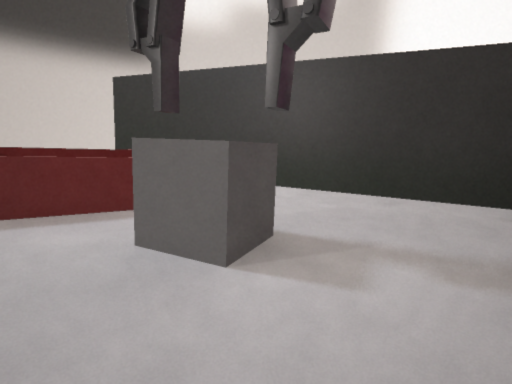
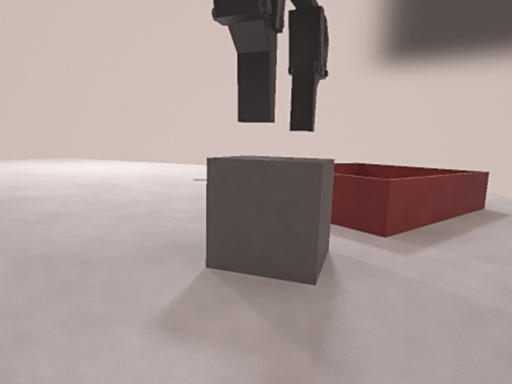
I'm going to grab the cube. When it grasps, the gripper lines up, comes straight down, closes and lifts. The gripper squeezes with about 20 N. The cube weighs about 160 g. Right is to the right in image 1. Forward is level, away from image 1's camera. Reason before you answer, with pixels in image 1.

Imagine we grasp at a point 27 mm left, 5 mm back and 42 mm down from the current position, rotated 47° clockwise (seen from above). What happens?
Open fingertips: [167, 180] and [157, 199]
Their height above the table: 30 mm
Way in: clear.
The fingers overlap it by 26 mm from their tips.
They meet a corner or a slope.
That's too steep for friction to hold.
Answer: It slips out as the fingers close.
